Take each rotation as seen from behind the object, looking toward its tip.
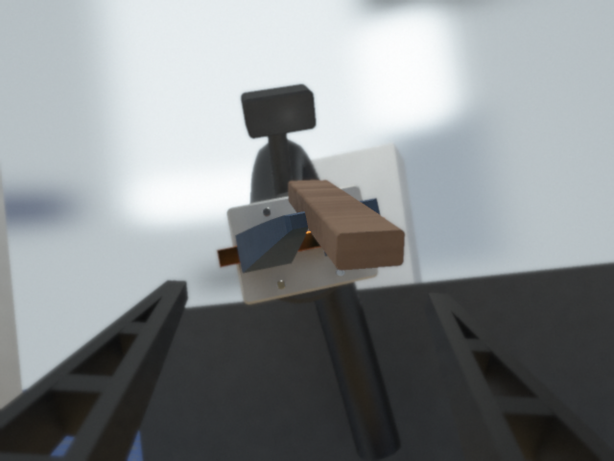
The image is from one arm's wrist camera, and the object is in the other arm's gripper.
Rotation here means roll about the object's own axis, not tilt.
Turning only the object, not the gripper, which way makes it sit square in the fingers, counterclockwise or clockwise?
clockwise

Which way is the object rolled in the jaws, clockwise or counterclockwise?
counterclockwise
